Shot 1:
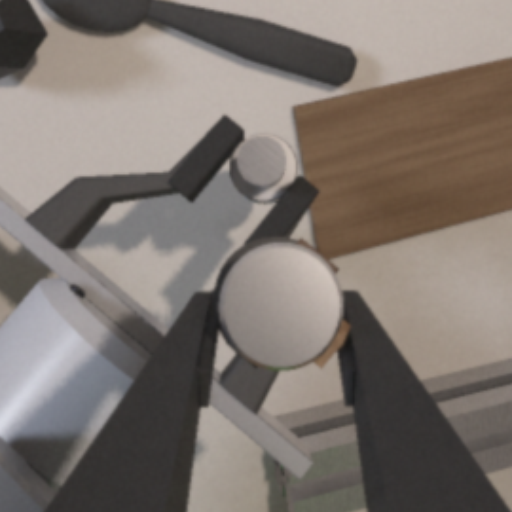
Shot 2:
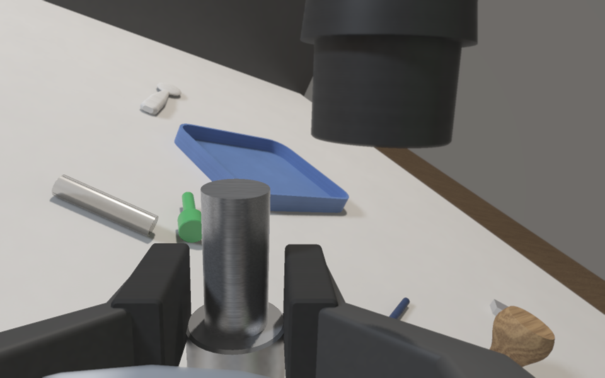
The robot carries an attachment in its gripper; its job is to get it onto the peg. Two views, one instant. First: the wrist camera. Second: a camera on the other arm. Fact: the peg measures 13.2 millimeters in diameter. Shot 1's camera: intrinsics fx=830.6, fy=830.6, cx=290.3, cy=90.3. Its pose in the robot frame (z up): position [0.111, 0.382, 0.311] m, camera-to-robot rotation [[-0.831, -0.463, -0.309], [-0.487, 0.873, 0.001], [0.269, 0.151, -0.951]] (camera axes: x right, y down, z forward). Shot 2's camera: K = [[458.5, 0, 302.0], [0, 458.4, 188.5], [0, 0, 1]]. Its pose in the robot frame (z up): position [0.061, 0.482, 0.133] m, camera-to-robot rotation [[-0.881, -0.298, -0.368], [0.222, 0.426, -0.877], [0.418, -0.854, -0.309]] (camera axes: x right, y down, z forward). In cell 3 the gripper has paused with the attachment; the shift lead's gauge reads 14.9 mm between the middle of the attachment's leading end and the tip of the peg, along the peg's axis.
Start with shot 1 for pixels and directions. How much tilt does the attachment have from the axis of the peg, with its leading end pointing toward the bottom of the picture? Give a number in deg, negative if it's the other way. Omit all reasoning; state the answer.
3
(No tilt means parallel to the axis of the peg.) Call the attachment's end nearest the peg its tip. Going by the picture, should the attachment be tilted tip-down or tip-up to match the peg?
tip-up
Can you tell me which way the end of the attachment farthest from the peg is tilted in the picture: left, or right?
Right
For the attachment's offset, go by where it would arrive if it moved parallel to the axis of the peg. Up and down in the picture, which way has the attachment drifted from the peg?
Down
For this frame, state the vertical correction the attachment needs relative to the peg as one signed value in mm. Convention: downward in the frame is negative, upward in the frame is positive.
+32.2 mm
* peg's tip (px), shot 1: (261, 160)
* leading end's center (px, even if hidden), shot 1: (264, 288)
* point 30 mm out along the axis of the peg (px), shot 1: (259, 152)
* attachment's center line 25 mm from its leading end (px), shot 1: (267, 292)
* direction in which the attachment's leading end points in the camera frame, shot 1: [-0.06, 0.20, 0.98]
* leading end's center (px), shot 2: (379, 138)
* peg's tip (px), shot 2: (235, 188)
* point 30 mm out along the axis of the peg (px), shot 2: (234, 21)
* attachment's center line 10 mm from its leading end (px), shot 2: (385, 61)
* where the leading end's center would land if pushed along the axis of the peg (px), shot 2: (370, 240)
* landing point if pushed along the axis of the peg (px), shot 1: (265, 283)
